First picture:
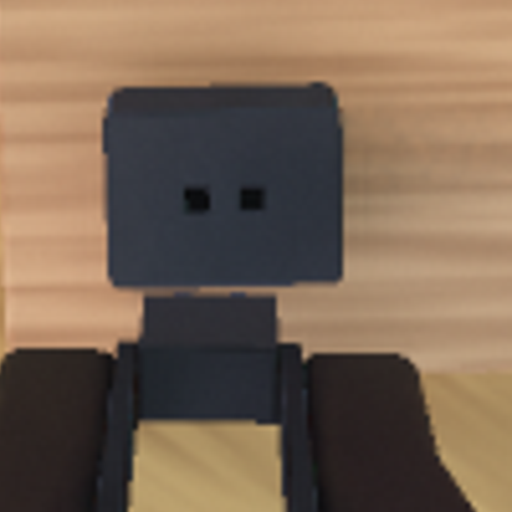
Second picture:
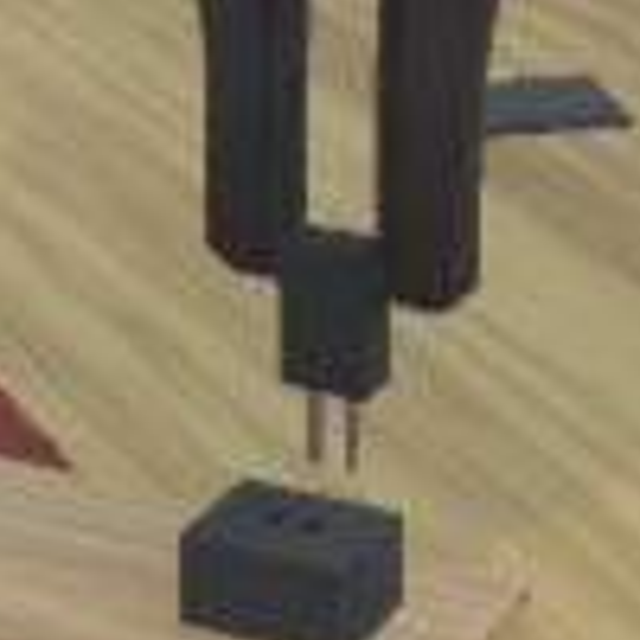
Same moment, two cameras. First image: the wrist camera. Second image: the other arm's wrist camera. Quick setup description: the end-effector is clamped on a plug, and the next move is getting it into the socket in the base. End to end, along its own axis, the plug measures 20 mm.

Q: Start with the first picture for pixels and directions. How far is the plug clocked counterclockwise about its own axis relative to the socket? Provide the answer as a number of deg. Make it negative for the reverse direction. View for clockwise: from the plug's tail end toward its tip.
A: -3
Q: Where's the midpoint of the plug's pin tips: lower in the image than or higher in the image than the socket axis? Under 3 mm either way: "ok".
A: Lower
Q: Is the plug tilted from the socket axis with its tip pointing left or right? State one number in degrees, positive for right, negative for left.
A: 0
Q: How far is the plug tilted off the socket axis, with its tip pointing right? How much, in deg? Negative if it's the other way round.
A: 0
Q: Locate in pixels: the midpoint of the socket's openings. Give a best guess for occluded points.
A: x=224, y=200
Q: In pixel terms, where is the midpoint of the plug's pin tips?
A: x=210, y=300
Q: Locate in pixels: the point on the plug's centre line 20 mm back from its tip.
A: x=208, y=384
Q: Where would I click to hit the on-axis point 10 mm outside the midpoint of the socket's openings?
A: x=224, y=237
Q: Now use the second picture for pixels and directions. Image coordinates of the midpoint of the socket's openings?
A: x=292, y=521
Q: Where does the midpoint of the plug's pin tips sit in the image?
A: x=335, y=465
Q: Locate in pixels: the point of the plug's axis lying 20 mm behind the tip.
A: x=335, y=243
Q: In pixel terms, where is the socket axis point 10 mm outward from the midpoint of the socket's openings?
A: x=293, y=410
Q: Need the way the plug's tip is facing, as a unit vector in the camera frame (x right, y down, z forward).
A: [-0.01, 0.93, 0.37]
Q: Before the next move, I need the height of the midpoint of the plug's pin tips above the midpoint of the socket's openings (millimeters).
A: 2.8 mm
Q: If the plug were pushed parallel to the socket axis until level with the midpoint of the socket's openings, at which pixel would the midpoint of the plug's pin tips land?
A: x=335, y=495
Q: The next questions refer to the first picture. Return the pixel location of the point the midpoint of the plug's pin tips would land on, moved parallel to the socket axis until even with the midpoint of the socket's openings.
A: x=210, y=288
